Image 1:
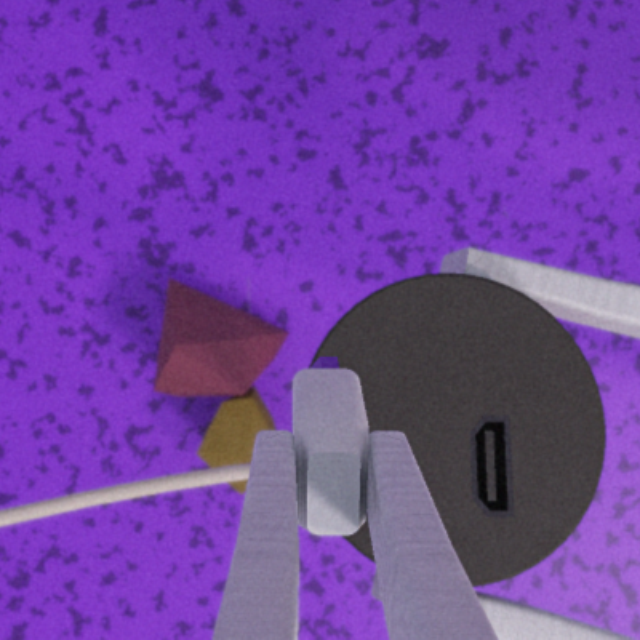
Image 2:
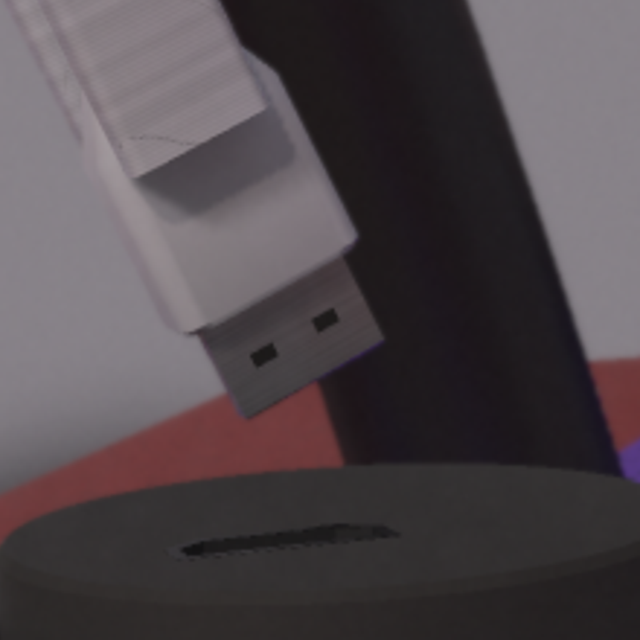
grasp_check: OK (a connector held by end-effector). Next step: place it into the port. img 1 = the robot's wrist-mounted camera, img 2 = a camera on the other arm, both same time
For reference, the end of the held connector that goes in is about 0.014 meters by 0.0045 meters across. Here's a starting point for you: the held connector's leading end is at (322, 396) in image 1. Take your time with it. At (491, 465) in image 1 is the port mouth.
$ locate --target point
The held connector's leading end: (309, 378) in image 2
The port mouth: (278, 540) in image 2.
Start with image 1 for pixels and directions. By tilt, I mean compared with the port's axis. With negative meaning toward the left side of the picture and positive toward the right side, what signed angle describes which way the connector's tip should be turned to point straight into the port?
+2°
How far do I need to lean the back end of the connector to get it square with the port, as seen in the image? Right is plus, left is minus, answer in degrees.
-2°
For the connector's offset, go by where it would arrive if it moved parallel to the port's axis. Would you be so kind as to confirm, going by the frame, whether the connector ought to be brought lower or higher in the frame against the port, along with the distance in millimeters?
Lower, 11.2 mm
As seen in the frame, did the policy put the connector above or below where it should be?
Above
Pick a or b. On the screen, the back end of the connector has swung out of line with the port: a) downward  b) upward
a
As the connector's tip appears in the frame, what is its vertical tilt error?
Tip tilted up
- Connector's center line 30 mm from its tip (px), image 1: (332, 489)
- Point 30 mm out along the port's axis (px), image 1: (527, 477)
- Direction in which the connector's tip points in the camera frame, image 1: [0.01, -0.21, 0.98]
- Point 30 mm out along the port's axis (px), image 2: (252, 120)
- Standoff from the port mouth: 8.2 mm
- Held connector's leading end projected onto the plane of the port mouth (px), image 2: (315, 472)
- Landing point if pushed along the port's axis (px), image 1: (321, 397)
